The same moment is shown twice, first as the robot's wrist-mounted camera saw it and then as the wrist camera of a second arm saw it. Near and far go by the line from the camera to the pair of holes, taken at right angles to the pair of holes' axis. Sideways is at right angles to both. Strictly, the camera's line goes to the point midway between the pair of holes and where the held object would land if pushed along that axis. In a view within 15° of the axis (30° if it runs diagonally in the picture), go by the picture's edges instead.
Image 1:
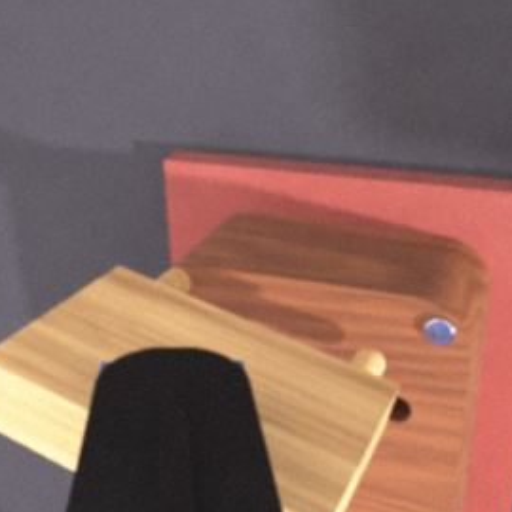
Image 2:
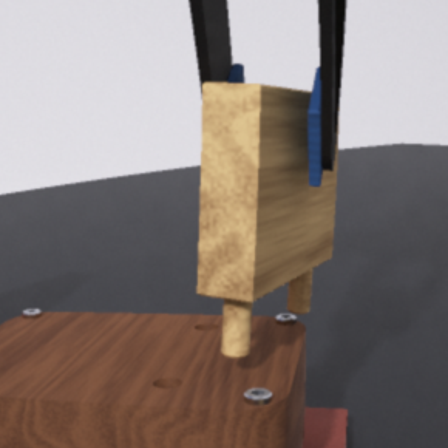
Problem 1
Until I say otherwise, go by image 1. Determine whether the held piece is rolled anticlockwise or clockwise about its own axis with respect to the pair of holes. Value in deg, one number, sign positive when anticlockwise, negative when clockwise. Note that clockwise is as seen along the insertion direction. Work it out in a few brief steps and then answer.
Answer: Across its leading end, its midline runs from [167, 275] to [384, 366]
Matched to the pair of holes, that would run from [165, 299] to [390, 340]
So it's rolled about 14° clockwise
So: -14
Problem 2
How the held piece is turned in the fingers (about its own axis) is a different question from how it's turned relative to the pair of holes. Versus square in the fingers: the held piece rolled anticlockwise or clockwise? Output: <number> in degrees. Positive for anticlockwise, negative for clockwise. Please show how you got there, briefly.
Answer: Across its leading end, its midline runs from [167, 275] to [384, 366]
Square in the fingers, that would run from [165, 297] to [390, 343]
So it's rolled about 12° clockwise
So: -12
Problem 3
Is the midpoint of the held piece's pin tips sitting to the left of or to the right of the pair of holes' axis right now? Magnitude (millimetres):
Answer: 11.6 mm left
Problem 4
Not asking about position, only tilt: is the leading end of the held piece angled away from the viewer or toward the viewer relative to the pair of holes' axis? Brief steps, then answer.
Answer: Leading end at [270, 319]
10 mm back along its center line: [250, 340]
If it were straight, that would be at [251, 344]
The difference has a component of 2.5 px toward the viewer
At about 4.39 px/mm, that's 2.5 / 4.39 = 0.6 mm
Its tail end leans asin(0.6 / 10) = 3° that way, so its leading end points away from the viewer
So: away
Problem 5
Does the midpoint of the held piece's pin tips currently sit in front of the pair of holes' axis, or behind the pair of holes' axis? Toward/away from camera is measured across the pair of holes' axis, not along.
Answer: in front
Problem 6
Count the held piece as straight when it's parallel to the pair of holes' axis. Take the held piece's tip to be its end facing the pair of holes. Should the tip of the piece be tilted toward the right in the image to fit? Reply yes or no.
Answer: no
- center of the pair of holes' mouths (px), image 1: [295, 388]
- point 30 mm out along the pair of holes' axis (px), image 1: [240, 480]
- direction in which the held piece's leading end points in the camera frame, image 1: [0.45, -0.36, 0.82]
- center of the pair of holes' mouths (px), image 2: [189, 352]
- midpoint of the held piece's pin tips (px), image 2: [269, 331]
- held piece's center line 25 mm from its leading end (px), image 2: [276, 219]
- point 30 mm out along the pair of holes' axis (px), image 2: [183, 219]
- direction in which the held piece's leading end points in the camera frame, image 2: [0.00, 0.96, 0.29]
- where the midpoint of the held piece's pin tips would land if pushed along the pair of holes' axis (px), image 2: [270, 349]
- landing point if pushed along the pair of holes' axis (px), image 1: [278, 308]
